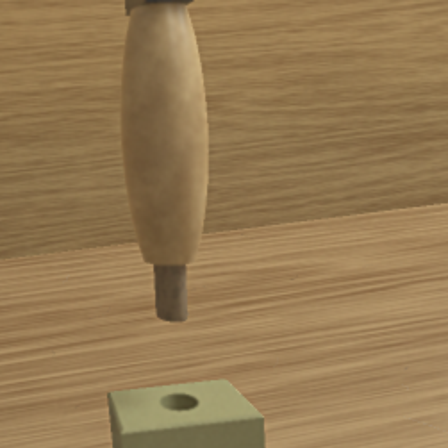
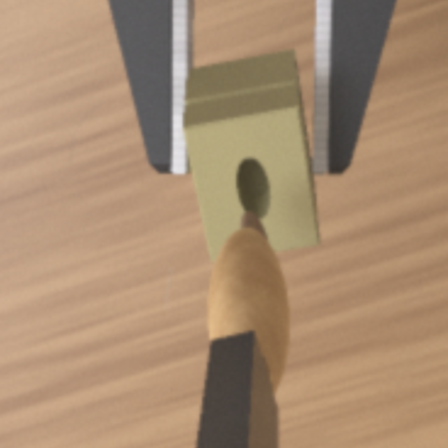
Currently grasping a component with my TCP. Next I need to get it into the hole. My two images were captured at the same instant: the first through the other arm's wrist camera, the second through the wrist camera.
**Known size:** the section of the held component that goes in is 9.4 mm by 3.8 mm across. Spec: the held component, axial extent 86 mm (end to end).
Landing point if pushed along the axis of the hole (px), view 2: (254,201)
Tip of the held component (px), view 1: (171,316)
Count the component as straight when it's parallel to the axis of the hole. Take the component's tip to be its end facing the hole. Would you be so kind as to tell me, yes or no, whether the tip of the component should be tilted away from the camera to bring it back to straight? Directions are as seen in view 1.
No
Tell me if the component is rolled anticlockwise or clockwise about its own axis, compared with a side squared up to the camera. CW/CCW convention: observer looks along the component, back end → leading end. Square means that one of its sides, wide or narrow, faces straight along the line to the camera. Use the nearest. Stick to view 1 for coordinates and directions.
Anticlockwise
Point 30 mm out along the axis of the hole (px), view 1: (159,171)
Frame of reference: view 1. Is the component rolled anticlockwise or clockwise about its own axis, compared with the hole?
Anticlockwise
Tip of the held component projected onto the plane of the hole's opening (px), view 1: (178,398)
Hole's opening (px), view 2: (253,189)
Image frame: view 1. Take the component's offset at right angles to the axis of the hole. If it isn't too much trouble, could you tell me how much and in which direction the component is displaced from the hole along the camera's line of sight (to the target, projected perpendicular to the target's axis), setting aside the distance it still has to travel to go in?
2.2 mm away from the camera
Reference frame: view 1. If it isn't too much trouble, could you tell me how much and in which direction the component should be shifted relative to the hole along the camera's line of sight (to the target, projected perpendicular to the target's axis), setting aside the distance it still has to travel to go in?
2.2 mm toward the camera
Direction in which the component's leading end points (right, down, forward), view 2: [0.07, -0.64, 0.77]
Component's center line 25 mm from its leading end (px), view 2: (249,324)
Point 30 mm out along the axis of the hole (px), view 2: (255,291)
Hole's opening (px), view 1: (179,401)
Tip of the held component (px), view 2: (254,237)
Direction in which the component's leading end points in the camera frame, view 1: [0.04, 0.95, 0.31]
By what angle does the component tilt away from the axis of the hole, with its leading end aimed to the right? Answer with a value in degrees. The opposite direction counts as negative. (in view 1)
-2
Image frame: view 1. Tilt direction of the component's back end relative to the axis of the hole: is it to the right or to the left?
Right
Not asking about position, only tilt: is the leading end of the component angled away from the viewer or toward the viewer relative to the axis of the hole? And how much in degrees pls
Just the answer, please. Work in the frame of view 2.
2° away
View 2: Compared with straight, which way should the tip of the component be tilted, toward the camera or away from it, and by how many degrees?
Toward the camera, 2°
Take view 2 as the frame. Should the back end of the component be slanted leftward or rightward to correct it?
It should be slanted rightward.
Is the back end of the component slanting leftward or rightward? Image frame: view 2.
It slants leftward.
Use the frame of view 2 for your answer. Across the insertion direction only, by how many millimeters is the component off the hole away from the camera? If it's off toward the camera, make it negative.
+2.2 mm
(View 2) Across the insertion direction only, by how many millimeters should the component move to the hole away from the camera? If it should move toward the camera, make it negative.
-2.2 mm
